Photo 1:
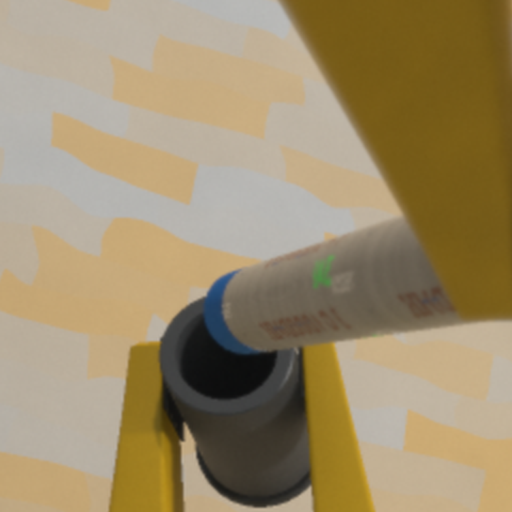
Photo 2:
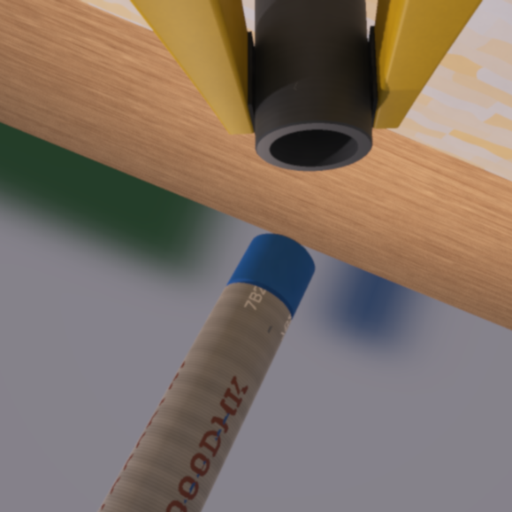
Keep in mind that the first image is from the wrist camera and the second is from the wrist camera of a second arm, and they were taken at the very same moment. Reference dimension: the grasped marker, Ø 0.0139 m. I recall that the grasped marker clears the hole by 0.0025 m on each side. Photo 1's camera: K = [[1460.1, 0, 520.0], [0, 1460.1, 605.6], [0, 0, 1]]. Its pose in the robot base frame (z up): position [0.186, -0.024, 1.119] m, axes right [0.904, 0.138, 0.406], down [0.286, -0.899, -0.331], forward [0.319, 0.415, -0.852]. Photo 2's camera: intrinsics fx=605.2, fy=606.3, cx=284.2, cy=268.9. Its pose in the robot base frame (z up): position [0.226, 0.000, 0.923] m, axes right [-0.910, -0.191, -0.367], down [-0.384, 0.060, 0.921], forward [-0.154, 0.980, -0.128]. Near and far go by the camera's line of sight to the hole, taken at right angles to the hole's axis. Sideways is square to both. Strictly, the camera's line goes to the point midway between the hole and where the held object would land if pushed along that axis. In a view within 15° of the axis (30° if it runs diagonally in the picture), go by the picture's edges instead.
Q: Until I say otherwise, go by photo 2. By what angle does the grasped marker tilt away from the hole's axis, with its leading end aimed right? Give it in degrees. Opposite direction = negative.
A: +22

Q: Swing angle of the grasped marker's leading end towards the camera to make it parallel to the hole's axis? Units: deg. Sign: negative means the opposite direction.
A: +24

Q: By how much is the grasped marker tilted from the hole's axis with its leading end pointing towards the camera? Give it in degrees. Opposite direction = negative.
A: -24

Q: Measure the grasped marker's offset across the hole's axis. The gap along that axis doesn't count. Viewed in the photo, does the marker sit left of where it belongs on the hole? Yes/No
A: Yes

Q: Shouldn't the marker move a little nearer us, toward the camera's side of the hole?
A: No

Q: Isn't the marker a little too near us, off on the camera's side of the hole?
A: Yes
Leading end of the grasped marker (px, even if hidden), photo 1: (242, 312)
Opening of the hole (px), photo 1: (226, 352)
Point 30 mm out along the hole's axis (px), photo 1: (197, 276)
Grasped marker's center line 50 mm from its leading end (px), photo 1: (338, 290)
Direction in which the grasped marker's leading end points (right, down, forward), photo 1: [-0.44, -0.12, 0.89]
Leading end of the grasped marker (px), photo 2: (284, 254)
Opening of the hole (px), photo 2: (313, 149)
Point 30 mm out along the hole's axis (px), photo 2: (317, 287)
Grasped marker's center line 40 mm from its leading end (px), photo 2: (189, 436)
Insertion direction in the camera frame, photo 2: [-0.01, -0.97, 0.23]
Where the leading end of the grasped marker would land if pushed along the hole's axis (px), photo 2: (282, 141)
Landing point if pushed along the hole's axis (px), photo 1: (262, 370)

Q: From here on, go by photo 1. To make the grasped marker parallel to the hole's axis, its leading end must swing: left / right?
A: Right

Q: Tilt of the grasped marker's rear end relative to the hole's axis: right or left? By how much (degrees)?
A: Right, 15°
